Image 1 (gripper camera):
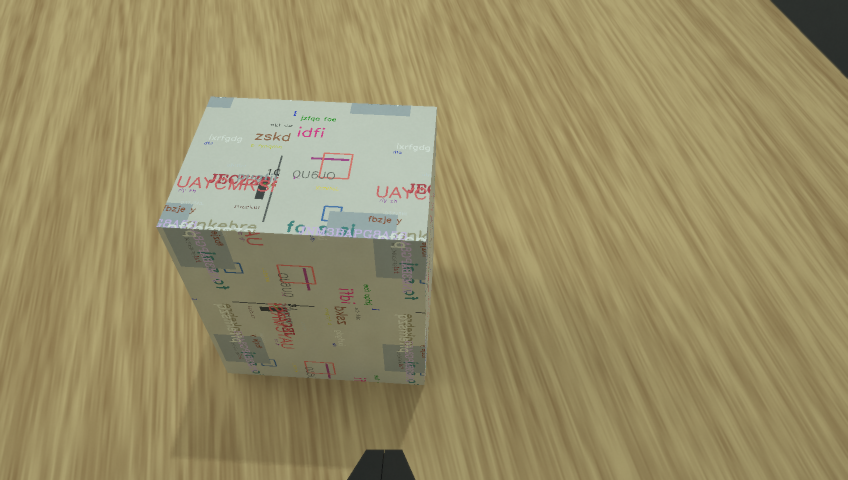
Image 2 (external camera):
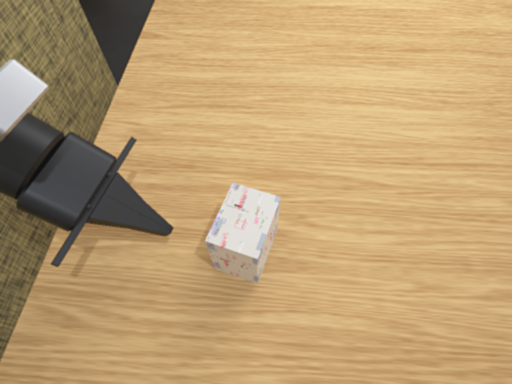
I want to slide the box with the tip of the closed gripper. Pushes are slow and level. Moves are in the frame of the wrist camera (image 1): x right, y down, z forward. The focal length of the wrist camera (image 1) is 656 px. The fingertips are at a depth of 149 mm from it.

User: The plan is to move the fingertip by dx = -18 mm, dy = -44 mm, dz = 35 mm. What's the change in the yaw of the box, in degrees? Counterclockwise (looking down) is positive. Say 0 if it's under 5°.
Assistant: 0

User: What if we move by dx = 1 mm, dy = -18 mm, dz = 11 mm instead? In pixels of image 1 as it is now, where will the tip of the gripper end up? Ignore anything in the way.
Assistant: [390, 382]

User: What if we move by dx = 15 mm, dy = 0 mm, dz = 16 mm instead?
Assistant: [448, 453]
